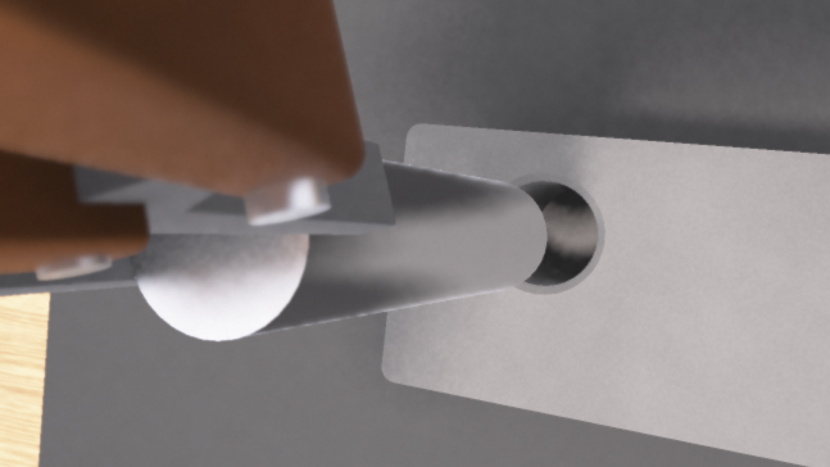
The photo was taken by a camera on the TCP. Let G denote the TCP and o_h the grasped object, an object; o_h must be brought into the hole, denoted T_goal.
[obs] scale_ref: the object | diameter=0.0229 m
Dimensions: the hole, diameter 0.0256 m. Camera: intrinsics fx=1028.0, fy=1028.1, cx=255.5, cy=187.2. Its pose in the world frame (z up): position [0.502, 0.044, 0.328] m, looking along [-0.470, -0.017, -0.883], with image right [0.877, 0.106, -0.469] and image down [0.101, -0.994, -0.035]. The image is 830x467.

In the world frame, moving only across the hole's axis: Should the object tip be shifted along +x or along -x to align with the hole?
+x
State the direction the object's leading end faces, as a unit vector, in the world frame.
[0.00, -0.01, -1.00]
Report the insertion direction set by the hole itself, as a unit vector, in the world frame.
[0.00, 0.00, -1.00]
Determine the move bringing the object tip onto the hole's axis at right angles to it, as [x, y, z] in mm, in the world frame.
[1.1, 0.4, 0.0]
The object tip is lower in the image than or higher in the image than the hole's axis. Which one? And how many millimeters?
lower, 0.3 mm
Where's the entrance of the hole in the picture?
(541, 233)
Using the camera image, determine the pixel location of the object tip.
(490, 235)
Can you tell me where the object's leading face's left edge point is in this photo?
(437, 235)
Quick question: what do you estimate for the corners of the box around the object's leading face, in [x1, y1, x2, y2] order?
[437, 180, 546, 291]
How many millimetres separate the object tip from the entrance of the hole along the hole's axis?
Unclear when looking along the axis: probably 22 to 49 mm. A side view would help.
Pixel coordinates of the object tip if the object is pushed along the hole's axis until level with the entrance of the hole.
(537, 234)
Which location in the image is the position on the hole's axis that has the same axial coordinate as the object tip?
(496, 234)
